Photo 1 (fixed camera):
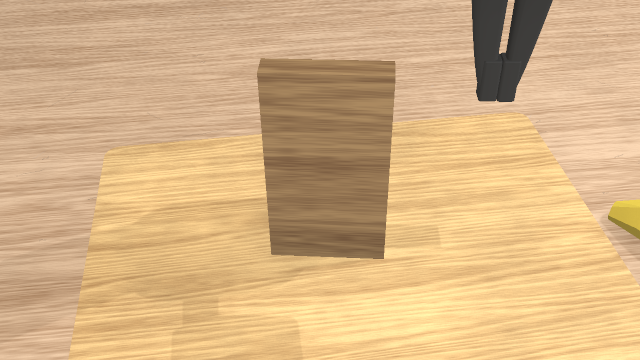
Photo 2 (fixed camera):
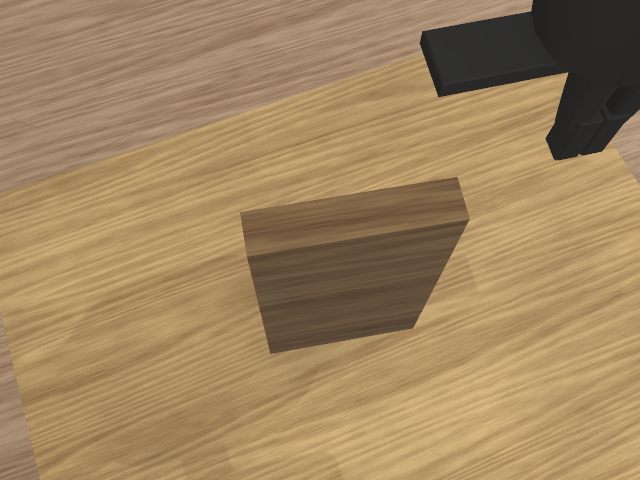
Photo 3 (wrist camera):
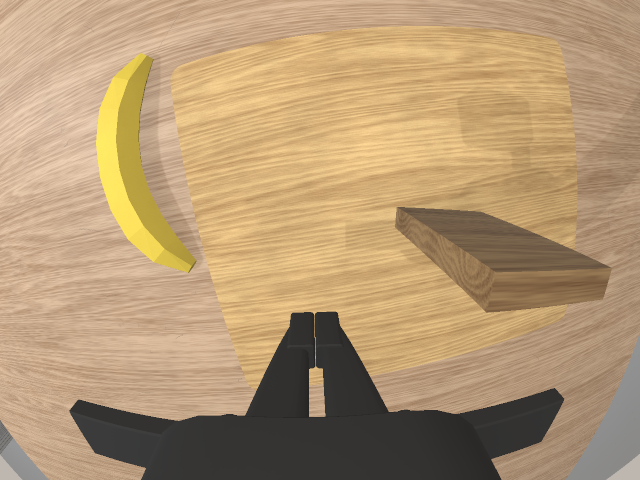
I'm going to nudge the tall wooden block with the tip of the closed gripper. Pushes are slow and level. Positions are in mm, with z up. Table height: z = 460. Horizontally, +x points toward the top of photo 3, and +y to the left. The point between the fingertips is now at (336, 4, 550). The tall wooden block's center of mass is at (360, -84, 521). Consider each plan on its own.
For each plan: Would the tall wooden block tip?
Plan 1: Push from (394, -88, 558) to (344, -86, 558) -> Yes
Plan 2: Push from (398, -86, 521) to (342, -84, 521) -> Yes
